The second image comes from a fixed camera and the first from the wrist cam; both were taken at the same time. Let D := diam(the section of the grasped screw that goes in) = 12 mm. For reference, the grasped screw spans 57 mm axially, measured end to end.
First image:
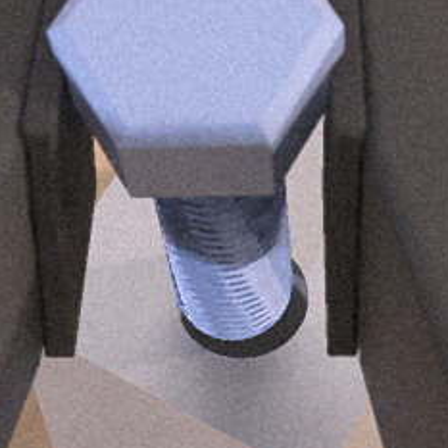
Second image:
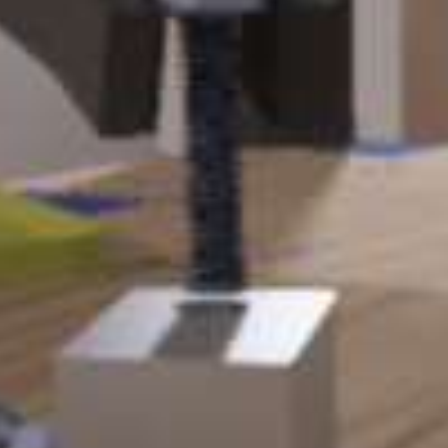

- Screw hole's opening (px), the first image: (242, 297)
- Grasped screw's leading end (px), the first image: (234, 285)
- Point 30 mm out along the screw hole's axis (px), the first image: (232, 144)
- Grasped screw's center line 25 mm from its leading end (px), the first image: (219, 190)
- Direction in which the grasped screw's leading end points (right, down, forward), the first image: [0.00, 0.43, 0.90]
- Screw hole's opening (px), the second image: (212, 306)
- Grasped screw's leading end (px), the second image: (217, 293)
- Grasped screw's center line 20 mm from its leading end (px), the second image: (213, 172)
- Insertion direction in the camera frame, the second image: [0.01, 1.00, 0.10]
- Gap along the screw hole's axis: 2.1 mm
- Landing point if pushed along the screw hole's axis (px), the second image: (217, 306)
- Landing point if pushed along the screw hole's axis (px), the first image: (234, 295)
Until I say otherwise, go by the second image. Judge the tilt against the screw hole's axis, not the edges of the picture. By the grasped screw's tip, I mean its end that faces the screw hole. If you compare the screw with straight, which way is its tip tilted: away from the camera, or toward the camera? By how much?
Toward the camera, 7.1 degrees
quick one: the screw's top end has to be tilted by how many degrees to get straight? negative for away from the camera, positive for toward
+7.1°
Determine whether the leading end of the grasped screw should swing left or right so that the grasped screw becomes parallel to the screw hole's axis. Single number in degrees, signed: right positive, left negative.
-1.4
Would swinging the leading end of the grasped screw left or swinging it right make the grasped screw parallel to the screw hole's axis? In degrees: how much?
1.4° left
